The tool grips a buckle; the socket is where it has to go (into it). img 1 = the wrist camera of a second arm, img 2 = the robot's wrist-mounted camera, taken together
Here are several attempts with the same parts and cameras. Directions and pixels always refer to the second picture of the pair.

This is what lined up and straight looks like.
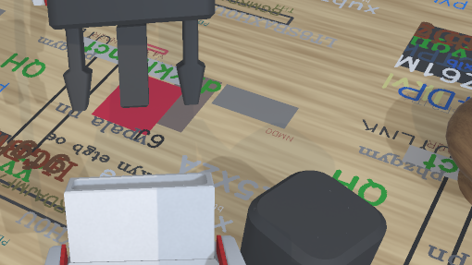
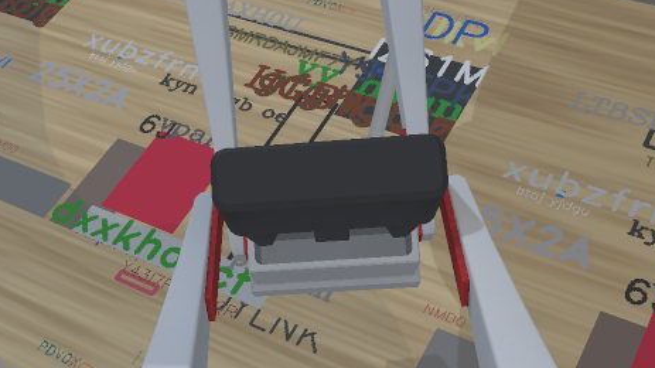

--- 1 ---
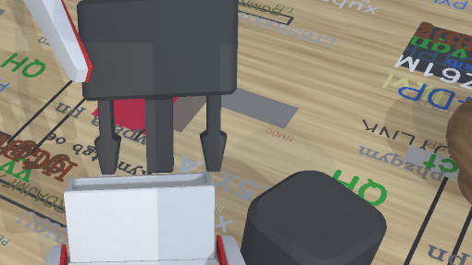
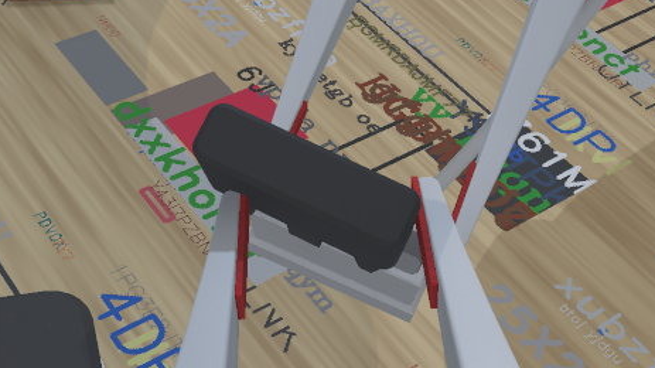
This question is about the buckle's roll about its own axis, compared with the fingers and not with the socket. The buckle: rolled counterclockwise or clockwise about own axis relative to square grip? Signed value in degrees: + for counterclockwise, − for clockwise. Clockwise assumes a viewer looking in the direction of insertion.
-30
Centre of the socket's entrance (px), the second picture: (345, 223)
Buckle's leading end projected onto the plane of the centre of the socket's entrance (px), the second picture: (312, 226)
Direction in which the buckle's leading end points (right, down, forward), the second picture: [0.10, 0.20, 0.97]
